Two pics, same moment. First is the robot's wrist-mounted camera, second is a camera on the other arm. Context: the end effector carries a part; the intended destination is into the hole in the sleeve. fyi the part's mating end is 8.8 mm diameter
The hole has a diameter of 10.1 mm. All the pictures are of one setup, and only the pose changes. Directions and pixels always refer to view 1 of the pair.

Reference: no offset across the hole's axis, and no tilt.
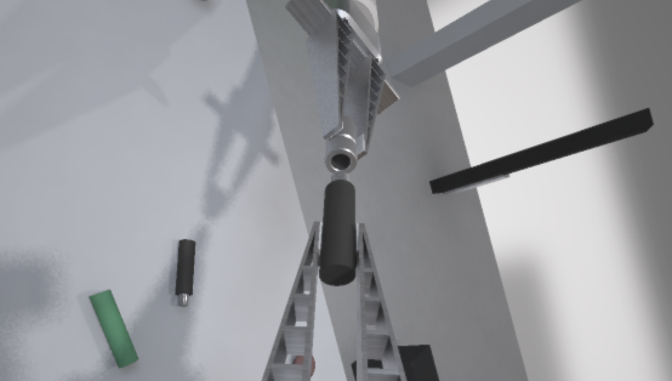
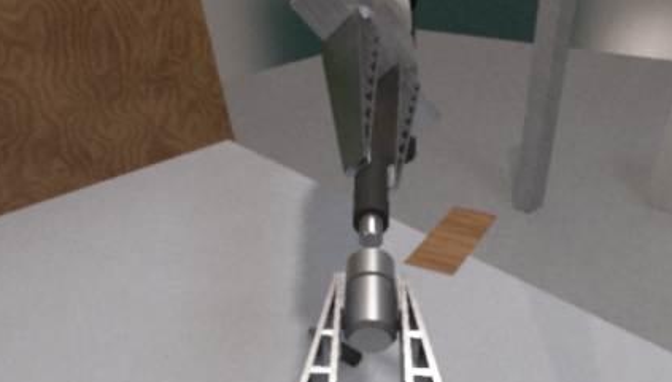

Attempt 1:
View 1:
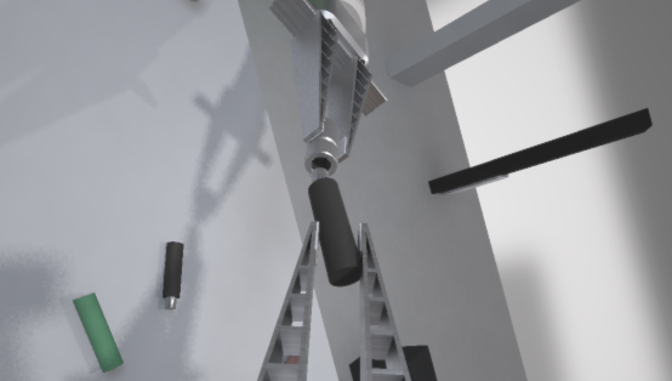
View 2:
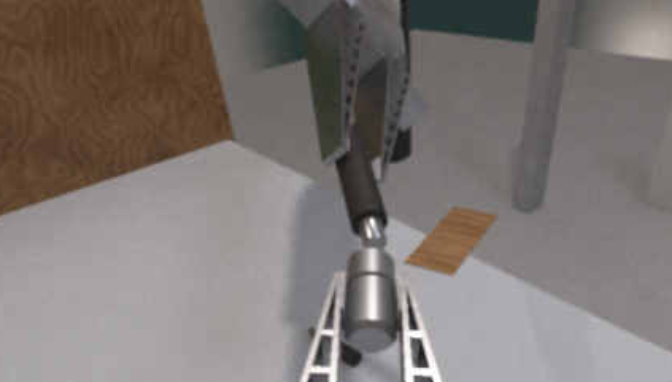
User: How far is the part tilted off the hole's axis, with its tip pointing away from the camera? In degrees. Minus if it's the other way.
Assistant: -3.0

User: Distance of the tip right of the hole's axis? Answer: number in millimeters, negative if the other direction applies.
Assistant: -0.6
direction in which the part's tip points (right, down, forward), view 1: [-0.19, -0.80, 0.57]

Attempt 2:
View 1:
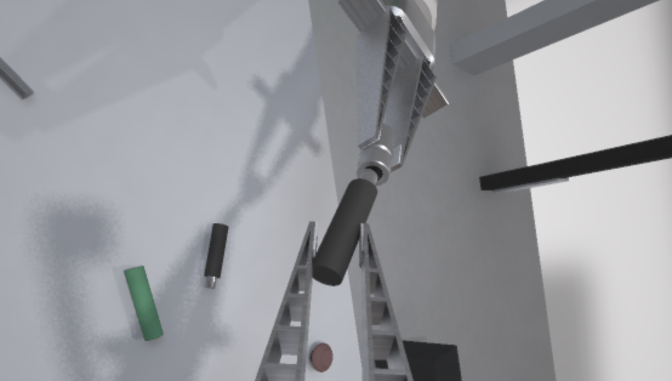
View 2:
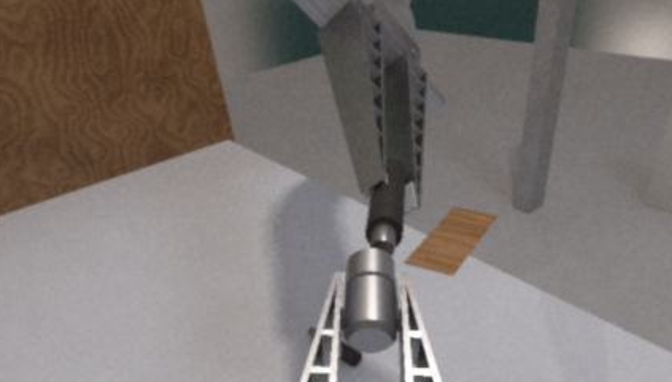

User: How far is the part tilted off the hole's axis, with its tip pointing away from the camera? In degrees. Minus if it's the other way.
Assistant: -3.4

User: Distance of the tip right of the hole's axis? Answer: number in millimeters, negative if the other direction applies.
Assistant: -1.7
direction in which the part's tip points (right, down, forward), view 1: [0.36, -0.78, 0.52]

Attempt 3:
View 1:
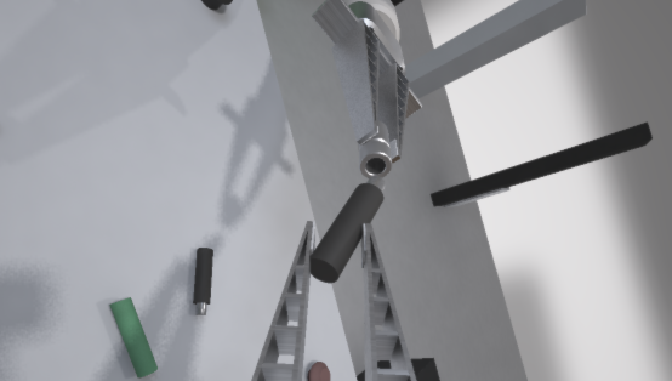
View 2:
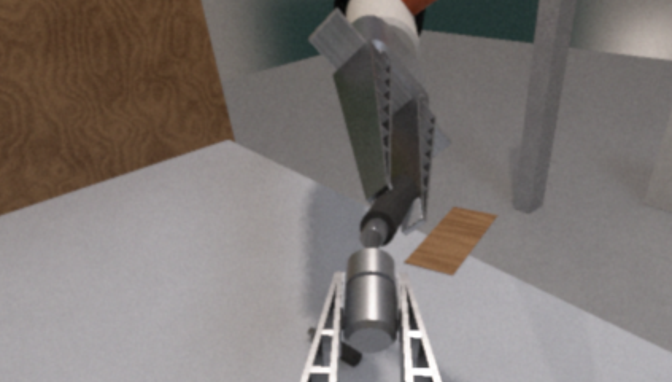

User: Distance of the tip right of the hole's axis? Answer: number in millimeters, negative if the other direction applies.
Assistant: 0.0
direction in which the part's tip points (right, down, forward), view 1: [0.45, -0.69, 0.57]
